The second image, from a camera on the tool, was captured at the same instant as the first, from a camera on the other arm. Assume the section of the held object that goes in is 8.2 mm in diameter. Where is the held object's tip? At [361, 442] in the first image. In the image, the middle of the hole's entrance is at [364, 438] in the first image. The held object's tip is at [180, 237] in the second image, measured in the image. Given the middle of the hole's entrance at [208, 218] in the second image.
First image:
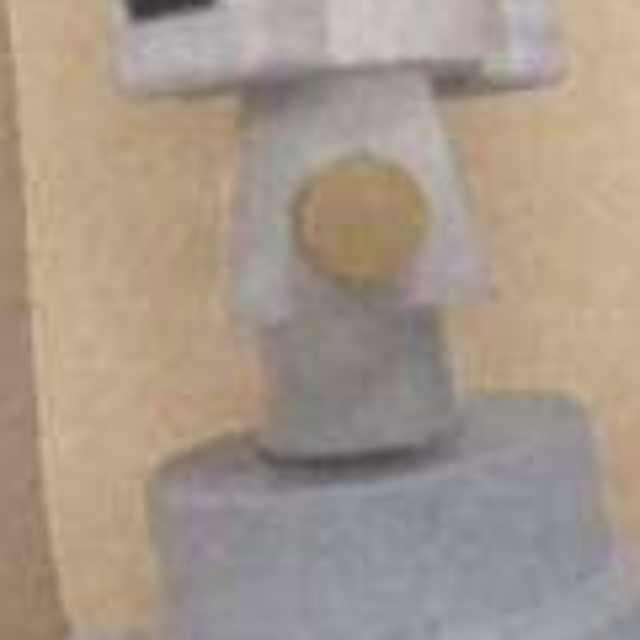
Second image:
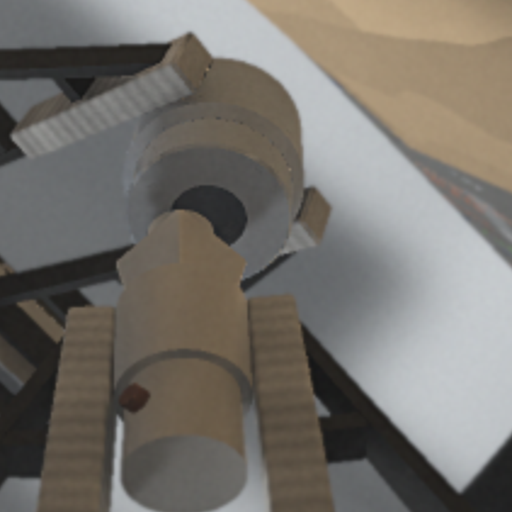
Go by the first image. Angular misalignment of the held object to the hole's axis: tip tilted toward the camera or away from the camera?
Toward
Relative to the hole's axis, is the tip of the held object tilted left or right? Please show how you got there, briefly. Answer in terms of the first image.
Tip at [361, 442]
10 mm back along its center line: [337, 208]
If it were straight, that would be at [321, 210]
The difference has a component of 16.6 px right
At about 23.89 px/mm, that's 16.6 / 23.89 = 0.7 mm
Its back end leans asin(0.7 / 10) = 4° that way, so its tip points left
=> Left
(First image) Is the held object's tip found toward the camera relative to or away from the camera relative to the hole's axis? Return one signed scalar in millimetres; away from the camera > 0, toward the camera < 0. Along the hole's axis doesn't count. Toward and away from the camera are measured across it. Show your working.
The first image: tip at [361, 442], hole at [364, 438]
The second image: tip at [180, 237], hole at [208, 218]
Let g be the gap along the axis, d the offset away from the first image's camera, and s the offset to the right in the first image
s ≈ -0.2 mm
In the first image it looks -0.1 mm out along the axis: 0.98 g + 0.18 d = -0.1
In the second image it looks 2.6 mm out along the axis: 0.53 g - 0.6 d + 0.59 s = 2.6
Solving: g = 0.6 mm, d = -4.0 mm
=> -4.0
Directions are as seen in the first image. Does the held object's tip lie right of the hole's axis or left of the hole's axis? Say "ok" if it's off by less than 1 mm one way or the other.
ok
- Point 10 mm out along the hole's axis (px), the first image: [326, 217]
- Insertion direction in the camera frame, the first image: [0.17, 0.98, -0.12]
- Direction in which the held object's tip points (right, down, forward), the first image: [0.10, 0.97, -0.21]
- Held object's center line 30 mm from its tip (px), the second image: [183, 412]
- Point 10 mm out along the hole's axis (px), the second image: [201, 266]
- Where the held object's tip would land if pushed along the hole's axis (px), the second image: [181, 234]
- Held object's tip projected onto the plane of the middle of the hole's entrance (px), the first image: [363, 456]
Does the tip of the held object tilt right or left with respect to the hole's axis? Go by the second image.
Left
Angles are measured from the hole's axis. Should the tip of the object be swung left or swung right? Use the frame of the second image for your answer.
It should be swung right.
